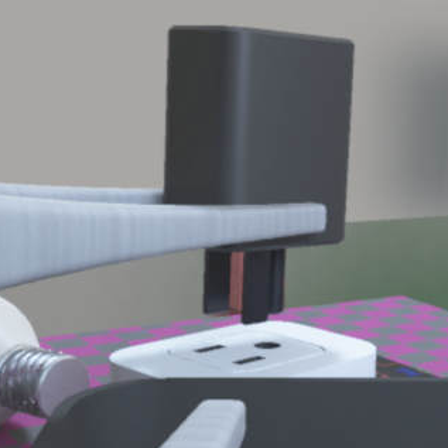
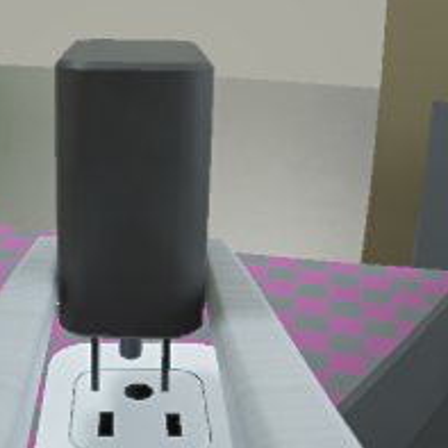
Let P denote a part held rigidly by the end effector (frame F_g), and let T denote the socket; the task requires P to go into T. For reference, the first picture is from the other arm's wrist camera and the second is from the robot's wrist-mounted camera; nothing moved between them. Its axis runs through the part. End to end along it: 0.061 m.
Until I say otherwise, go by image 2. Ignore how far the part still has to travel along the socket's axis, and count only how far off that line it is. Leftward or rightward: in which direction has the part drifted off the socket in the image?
Leftward
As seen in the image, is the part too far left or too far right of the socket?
Too far left
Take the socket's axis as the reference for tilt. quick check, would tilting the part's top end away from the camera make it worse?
yes
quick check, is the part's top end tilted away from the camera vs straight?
yes
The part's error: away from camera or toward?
Away from the camera.
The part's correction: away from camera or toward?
Toward the camera.
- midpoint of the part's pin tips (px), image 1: [252, 315]
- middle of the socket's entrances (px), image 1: [247, 350]
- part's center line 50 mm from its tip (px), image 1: [262, 86]
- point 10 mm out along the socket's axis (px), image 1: [247, 305]
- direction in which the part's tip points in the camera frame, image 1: [-0.06, 0.99, 0.15]
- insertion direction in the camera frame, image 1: [-0.04, 0.98, 0.18]
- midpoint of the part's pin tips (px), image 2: [130, 370]
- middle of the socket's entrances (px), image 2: [139, 408]
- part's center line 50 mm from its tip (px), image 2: [133, 114]
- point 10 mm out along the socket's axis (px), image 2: [140, 365]
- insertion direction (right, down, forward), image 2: [-0.02, 0.96, 0.27]
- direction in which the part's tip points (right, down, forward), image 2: [-0.02, 0.97, 0.23]
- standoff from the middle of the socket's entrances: 6.9 mm
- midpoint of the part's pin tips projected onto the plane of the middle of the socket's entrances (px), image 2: [130, 399]
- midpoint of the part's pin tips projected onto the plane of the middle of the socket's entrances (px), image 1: [252, 346]
